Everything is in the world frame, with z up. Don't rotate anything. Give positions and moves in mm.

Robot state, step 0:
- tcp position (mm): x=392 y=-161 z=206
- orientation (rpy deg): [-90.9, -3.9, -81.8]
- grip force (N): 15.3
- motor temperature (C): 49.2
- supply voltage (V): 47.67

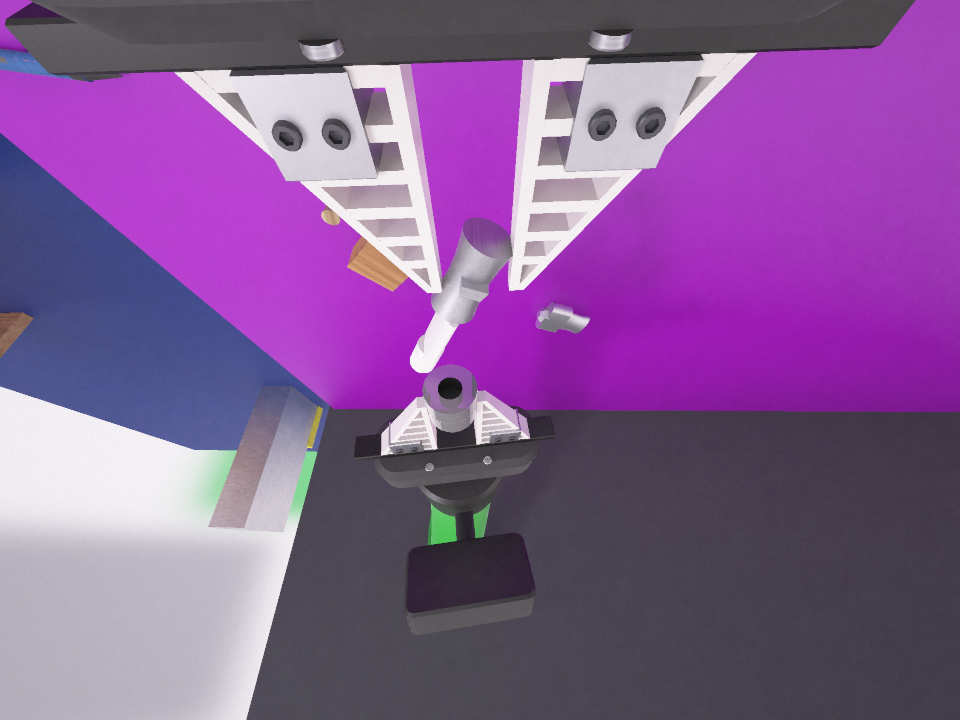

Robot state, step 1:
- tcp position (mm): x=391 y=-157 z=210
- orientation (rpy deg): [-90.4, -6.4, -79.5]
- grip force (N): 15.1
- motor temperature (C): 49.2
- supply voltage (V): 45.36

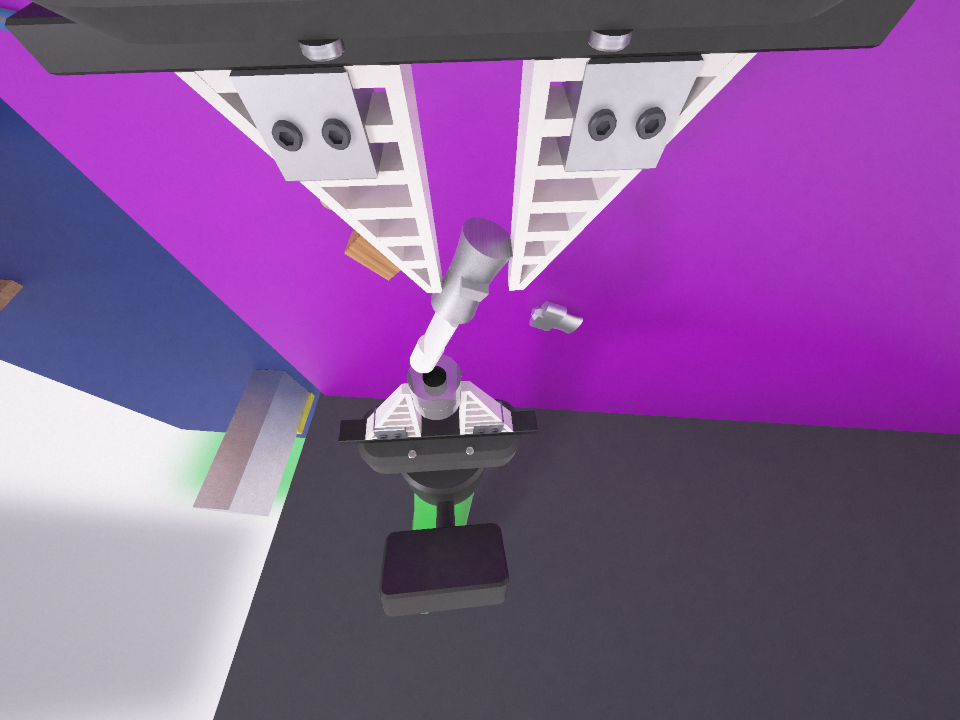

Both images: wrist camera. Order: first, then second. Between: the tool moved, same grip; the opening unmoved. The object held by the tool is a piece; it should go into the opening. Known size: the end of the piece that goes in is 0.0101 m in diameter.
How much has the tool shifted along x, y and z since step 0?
x=-1 y=4 z=4
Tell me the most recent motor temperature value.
49.2 C
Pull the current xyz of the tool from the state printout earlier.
x=391 y=-157 z=210
